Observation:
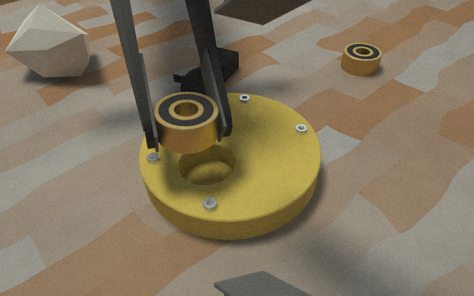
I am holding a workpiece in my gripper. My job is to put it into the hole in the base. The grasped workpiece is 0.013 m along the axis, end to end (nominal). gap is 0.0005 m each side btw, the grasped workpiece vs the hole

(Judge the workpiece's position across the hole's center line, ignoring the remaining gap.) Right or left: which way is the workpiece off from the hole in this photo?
It's off to the left.

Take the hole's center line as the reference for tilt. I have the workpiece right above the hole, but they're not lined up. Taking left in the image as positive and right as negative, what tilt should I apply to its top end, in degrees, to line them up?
4°
